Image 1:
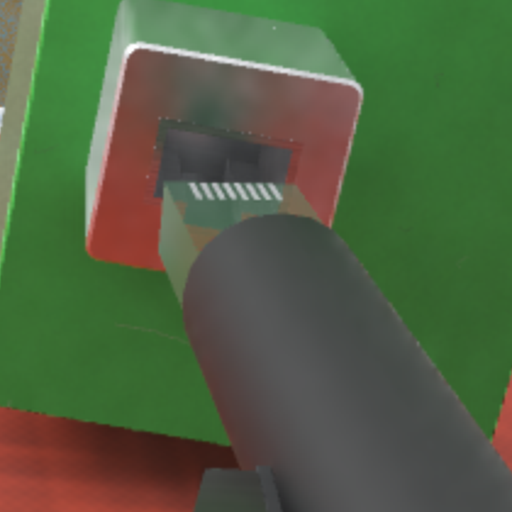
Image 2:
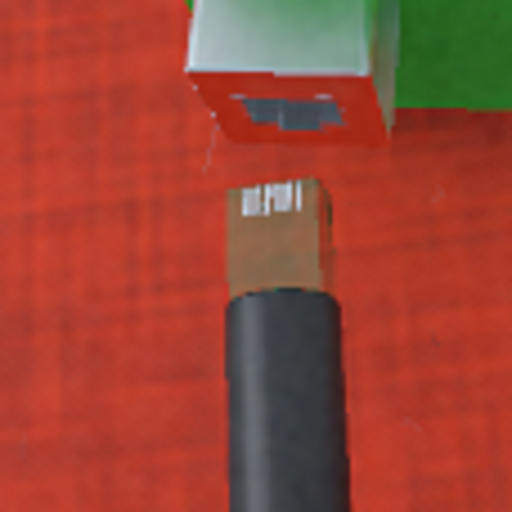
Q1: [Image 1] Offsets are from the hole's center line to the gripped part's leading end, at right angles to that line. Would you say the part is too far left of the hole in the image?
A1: Yes

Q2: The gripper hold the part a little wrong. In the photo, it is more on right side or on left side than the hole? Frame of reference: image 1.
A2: Left side

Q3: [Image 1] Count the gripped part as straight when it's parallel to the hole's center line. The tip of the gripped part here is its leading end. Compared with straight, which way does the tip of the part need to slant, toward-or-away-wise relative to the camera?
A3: Away from the camera

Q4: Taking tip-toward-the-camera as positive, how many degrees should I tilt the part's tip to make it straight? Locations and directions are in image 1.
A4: -4 degrees

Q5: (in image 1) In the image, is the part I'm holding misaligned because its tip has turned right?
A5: No

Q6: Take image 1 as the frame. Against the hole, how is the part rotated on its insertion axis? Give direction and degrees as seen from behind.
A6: Anticlockwise 7°

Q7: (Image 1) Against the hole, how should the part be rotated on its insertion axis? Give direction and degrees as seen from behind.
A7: Clockwise 7°

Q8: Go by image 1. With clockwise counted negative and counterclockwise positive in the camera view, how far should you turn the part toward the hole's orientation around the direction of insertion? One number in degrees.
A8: -7°
